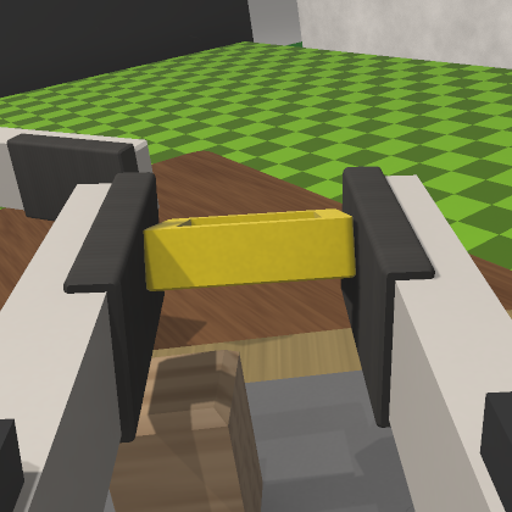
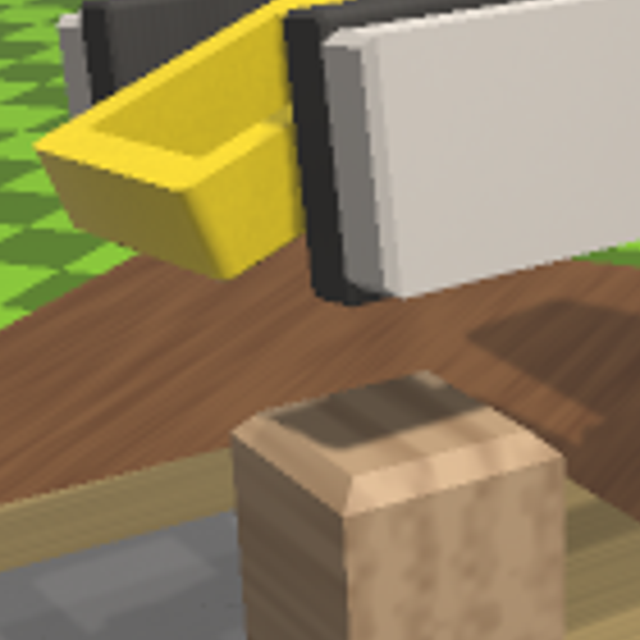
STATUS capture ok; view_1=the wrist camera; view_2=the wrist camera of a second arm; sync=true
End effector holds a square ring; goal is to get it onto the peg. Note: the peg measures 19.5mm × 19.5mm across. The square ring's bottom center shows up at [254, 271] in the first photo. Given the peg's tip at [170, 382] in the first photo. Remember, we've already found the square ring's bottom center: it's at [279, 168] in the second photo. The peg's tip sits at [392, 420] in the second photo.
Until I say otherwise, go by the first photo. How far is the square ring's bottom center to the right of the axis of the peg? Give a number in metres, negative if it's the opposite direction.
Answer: +0.016
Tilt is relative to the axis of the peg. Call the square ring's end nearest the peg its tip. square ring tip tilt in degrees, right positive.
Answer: -7
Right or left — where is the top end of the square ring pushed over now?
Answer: It is pushed over to the right.
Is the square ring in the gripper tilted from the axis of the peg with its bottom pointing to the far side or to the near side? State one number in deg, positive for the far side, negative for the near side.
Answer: -18
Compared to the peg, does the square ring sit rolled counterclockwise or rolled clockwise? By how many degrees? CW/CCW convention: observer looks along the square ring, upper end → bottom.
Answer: Counterclockwise, 5°
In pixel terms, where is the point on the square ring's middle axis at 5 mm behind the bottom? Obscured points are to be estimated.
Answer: [252, 238]
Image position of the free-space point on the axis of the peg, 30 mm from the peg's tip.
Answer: [131, 206]
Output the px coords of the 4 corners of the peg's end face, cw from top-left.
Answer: [132, 359], [224, 349], [213, 407], [109, 419]
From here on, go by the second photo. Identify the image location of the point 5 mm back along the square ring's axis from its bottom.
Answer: [256, 114]
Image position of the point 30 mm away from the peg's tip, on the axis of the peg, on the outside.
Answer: [375, 43]
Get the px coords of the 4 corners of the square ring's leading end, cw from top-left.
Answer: [69, 229], [323, 72], [505, 104], [226, 286]
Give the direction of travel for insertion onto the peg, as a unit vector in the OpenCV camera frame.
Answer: [0.03, 0.91, 0.41]
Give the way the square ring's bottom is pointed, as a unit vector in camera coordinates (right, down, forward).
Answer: [0.35, 0.80, 0.49]
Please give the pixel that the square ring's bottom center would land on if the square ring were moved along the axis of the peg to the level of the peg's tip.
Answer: [292, 363]
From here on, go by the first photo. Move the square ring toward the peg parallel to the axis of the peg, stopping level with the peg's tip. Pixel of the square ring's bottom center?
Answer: [270, 368]
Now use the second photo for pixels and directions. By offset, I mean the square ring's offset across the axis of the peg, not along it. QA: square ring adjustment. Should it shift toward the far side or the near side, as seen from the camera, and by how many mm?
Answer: Near side, 14 mm
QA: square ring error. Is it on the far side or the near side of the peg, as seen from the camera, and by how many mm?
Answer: Far side, 14 mm
